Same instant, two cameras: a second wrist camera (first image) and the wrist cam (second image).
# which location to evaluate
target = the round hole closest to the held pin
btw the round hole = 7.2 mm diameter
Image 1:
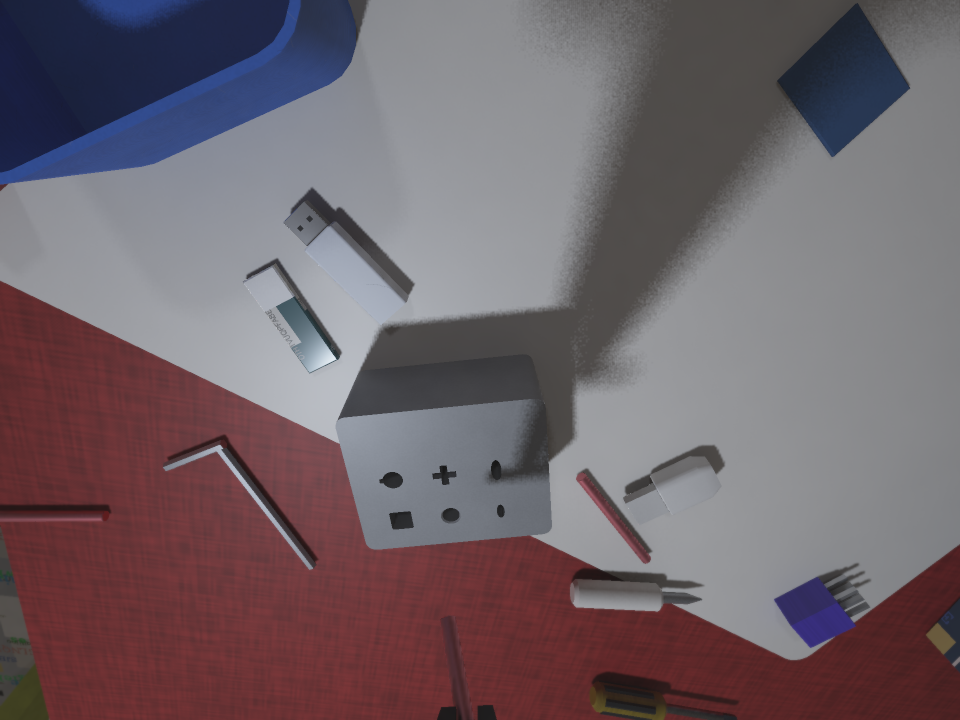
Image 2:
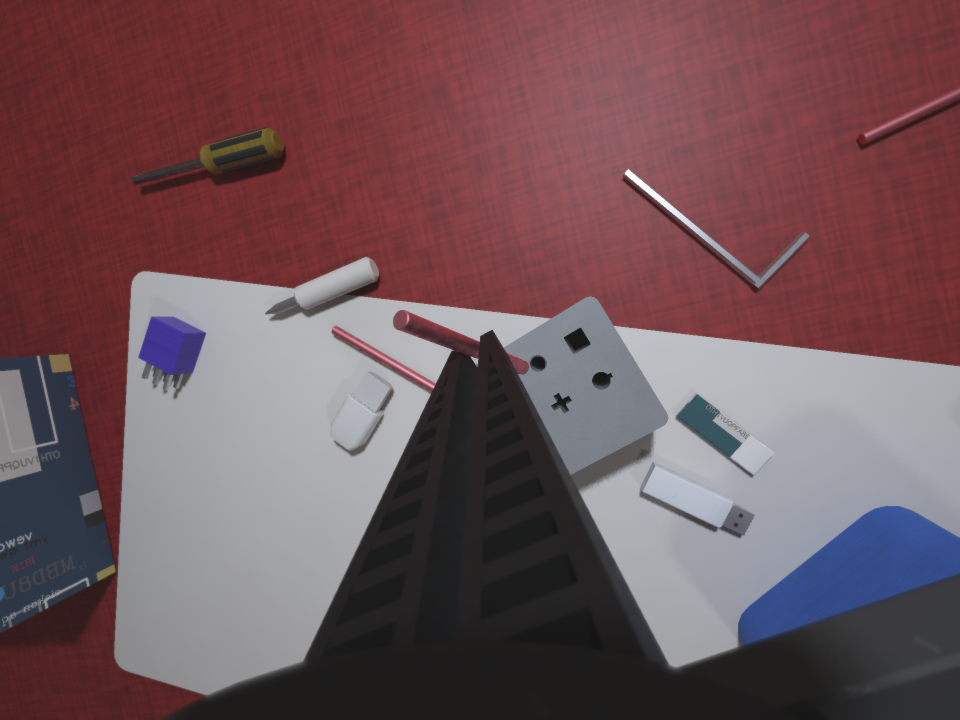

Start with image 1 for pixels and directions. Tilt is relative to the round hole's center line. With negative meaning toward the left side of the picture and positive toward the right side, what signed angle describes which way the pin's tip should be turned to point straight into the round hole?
+13°

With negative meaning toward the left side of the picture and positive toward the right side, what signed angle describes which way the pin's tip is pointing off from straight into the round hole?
-13°

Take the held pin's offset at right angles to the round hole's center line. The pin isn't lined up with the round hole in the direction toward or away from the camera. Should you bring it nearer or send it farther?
Nearer

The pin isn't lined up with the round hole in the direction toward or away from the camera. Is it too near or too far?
Too far

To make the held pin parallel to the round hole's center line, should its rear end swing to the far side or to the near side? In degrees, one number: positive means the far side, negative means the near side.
-22

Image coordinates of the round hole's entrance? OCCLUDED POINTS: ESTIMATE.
[451, 515]

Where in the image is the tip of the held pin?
[447, 618]

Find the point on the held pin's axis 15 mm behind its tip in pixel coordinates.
[456, 668]

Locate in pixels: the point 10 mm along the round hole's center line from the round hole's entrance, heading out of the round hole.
[450, 533]

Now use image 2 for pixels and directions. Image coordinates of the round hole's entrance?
[537, 364]

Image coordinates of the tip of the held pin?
[522, 367]

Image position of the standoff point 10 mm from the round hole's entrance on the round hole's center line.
[535, 366]

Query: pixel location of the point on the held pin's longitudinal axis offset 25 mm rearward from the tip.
[488, 354]

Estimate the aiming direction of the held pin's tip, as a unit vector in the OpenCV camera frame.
[0.53, 0.19, 0.83]

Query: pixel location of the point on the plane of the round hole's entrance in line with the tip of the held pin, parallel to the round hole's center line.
[534, 358]

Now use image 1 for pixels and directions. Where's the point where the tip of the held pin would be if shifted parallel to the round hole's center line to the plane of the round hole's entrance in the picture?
[451, 520]

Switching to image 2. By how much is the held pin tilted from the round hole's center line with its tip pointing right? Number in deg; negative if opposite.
20

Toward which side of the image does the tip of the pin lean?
Right
